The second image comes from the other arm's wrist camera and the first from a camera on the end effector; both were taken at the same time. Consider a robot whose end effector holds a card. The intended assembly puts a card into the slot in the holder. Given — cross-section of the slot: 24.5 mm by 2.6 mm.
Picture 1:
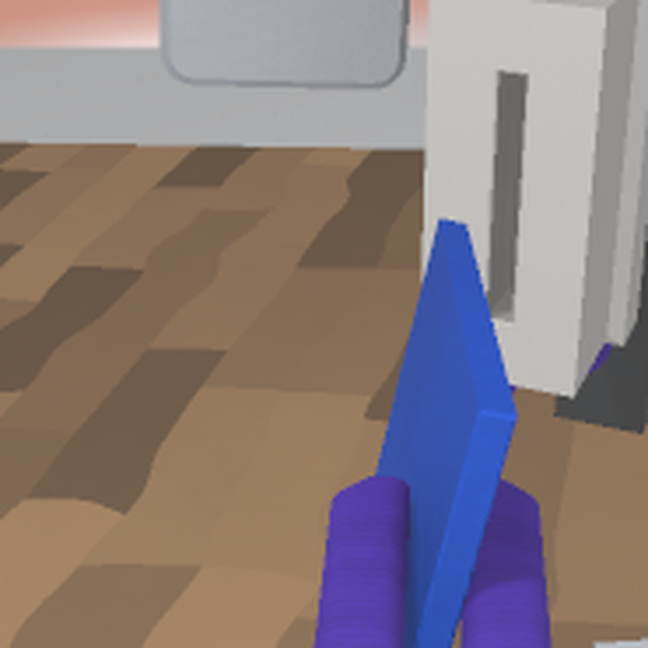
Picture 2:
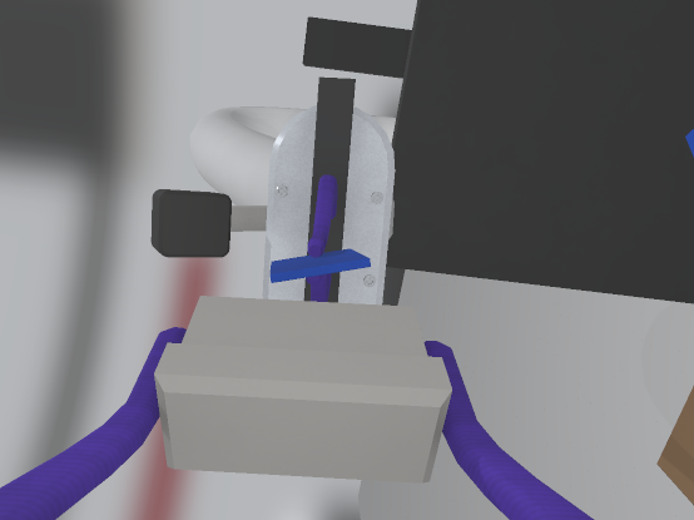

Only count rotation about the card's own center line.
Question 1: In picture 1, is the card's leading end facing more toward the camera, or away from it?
Away
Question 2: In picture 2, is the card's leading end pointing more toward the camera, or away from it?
Toward
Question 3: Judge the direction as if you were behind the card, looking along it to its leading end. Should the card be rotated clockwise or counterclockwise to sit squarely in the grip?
Counterclockwise
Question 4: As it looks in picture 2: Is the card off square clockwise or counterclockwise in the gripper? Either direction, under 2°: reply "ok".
Counterclockwise
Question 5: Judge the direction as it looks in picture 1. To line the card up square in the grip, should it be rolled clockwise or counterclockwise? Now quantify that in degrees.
Counterclockwise, 13°
